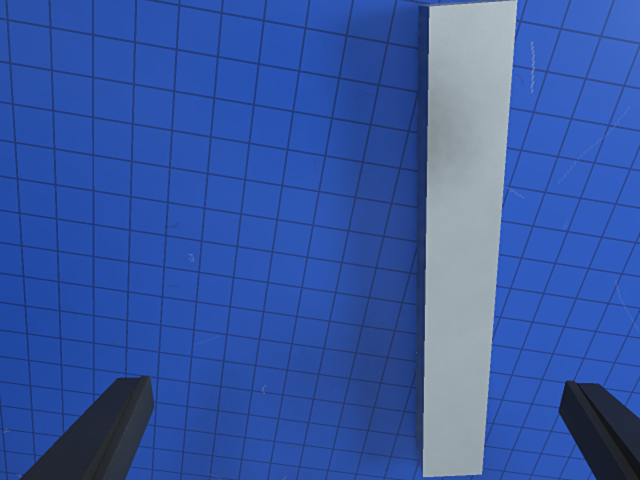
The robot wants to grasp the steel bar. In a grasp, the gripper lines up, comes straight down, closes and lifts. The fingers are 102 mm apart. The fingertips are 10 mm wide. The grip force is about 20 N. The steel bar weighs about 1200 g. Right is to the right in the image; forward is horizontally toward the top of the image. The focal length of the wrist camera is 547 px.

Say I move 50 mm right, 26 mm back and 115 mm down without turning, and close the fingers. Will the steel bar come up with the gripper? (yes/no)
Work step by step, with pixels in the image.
Open fingertips: [337, 270] and [559, 272]
Their height above the table: 6 mm
Way in: clear.
The fingers overlap it by 18 mm from their tips.
Width at the pads: 30 mm
Once gripped, the pads press on it about 5° from head-on.
Weight: about 1200 g
Center of mass: [454, 272], 2 mm horizontally from the middle of where it's gripped
The pads can hold that.
Answer: yes
